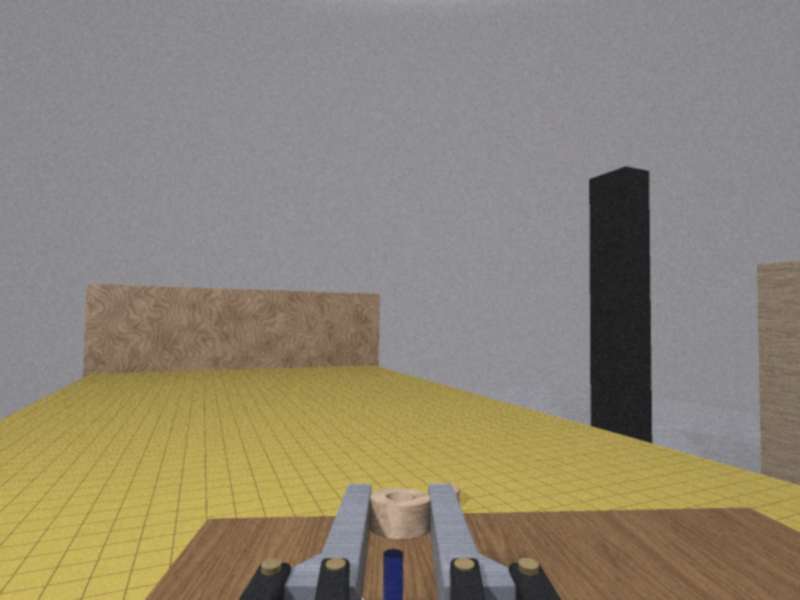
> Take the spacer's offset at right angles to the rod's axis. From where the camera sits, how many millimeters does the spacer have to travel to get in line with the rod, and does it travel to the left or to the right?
2 mm, to the left
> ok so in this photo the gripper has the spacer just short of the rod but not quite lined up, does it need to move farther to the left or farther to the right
farther to the left
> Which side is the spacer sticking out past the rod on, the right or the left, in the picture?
right
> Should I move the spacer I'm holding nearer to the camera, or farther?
I should move it nearer.
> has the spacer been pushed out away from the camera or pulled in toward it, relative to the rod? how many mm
pushed out away from the camera, 3 mm
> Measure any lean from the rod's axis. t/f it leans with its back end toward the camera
false
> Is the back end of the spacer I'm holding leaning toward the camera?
No.
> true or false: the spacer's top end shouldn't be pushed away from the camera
true
